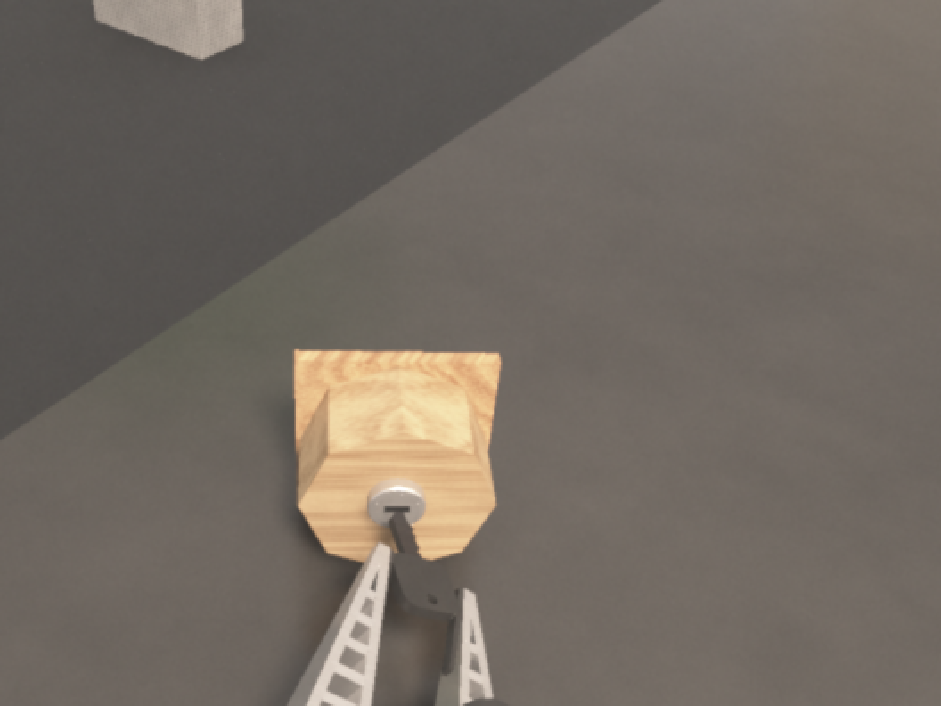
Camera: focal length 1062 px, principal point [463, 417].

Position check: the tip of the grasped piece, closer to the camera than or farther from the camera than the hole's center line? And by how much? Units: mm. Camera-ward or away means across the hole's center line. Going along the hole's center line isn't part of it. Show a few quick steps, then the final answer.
Tip at [397, 514], hole at [396, 509]
Gap along the axis ≈ 2.9 mm
Pushed straight in, it lands at [397, 508]
Its miss has a component of 1.3 px closer to the camera
Scale that way ≈ 2.17 px/mm
Offset = 1.3 / 2.17 = 0.6 mm
Answer: 0.6 mm closer
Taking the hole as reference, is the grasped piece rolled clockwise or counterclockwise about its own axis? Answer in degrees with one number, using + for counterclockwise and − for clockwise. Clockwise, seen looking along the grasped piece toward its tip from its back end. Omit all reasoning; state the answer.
-30
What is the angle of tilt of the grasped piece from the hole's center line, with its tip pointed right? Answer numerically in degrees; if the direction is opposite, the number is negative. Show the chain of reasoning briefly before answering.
Tip at [397, 514]
30 mm back along its center line: [423, 587]
If it were straight, that would be at [402, 588]
The difference has a component of 20.4 px right
At about 3.39 px/mm, that's 20.4 / 3.39 = 6.0 mm
Its back end leans asin(6.0 / 30) = 12° that way, so its tip points left
Answer: -12
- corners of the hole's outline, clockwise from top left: [383, 506], [410, 506], [409, 512], [383, 512]
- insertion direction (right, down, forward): [-0.09, -0.66, 0.74]
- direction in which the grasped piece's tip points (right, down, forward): [-0.29, -0.66, 0.70]
